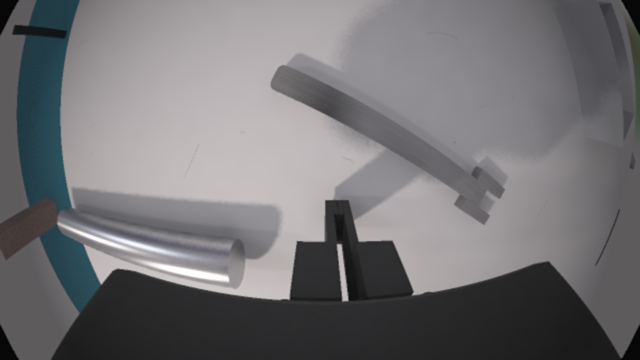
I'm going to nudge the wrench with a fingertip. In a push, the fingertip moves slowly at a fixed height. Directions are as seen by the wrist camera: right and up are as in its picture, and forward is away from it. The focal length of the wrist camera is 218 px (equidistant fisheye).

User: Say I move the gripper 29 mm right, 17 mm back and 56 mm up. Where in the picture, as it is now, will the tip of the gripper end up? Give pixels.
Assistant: (395, 106)

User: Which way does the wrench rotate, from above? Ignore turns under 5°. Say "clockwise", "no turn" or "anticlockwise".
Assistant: clockwise
